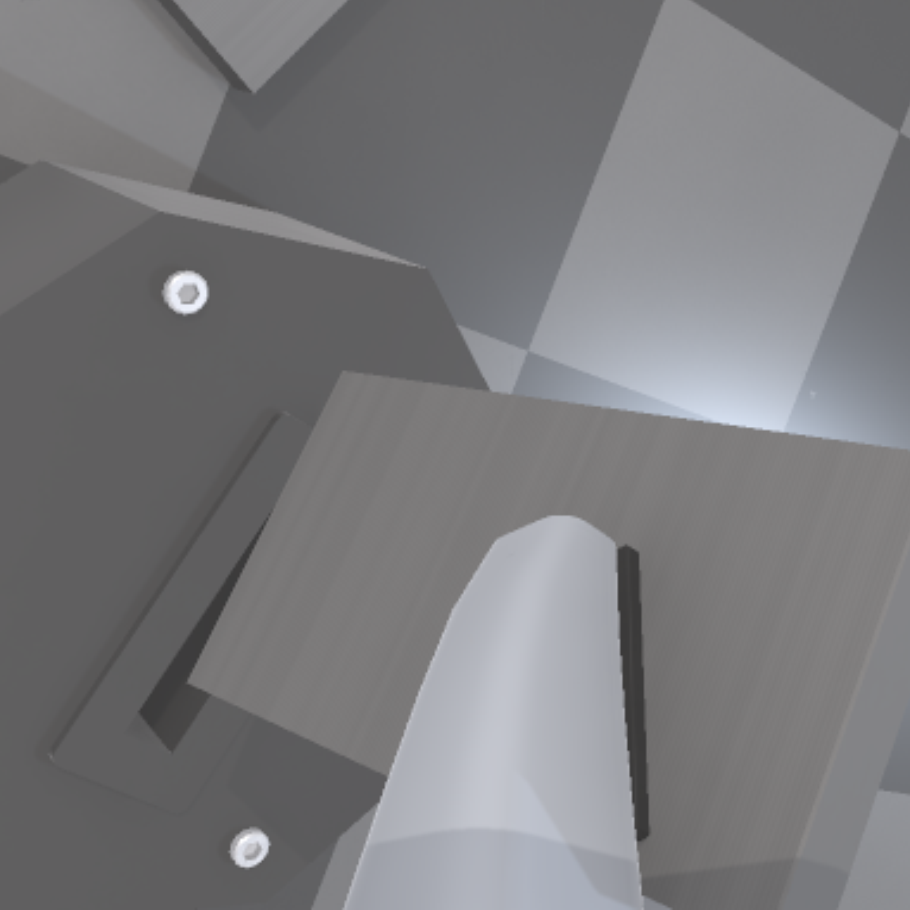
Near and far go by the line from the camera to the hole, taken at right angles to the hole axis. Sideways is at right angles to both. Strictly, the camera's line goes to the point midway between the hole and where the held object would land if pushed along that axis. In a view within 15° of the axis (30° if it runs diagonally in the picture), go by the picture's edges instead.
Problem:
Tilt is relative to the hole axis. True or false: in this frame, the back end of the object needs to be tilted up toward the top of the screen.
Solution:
False

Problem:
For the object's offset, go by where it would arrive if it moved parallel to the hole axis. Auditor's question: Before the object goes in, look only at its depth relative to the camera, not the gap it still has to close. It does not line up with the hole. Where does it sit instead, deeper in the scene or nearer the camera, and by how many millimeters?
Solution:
Nearer the camera, 14 mm

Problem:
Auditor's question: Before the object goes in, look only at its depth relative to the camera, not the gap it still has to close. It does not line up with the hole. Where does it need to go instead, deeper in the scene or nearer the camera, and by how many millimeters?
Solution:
Deeper in the scene, 14 mm

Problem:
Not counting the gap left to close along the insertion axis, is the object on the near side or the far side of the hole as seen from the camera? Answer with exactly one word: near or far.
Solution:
near

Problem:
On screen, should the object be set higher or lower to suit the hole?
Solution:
lower

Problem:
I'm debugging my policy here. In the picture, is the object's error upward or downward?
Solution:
Upward
